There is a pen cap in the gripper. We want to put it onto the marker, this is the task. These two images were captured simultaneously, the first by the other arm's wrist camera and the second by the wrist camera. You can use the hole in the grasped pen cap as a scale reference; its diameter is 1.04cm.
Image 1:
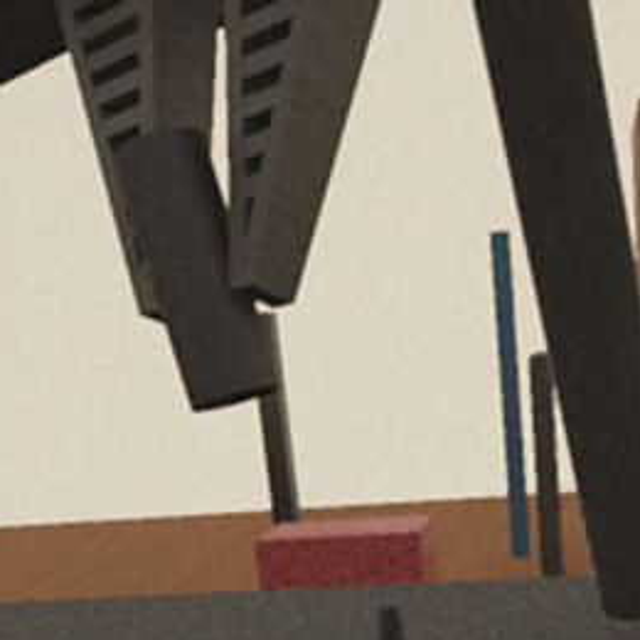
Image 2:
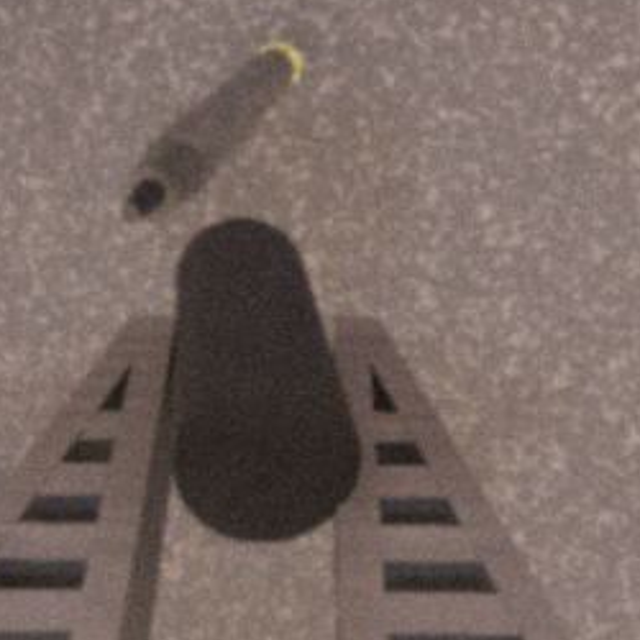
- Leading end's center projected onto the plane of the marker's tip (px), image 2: (282, 199)
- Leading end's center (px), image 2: (240, 277)
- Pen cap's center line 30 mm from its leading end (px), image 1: (170, 185)
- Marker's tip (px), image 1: (388, 605)
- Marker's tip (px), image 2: (130, 213)
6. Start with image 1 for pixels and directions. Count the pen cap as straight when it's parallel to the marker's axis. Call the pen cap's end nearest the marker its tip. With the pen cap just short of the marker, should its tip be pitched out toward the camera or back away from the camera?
Back away from the camera
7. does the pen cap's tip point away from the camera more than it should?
no
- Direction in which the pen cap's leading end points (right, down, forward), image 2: [-0.12, -0.33, 0.93]
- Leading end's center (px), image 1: (236, 400)
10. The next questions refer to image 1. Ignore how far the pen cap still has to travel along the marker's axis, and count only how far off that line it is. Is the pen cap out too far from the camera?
Yes
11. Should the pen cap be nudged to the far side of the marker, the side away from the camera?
No
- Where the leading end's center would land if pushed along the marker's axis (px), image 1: (263, 602)
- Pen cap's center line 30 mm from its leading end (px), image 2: (262, 426)
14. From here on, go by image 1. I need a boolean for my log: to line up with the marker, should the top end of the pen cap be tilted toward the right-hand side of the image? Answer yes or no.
yes
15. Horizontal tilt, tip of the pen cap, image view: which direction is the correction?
Left
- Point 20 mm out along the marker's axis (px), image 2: (79, 264)
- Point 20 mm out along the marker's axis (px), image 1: (373, 461)
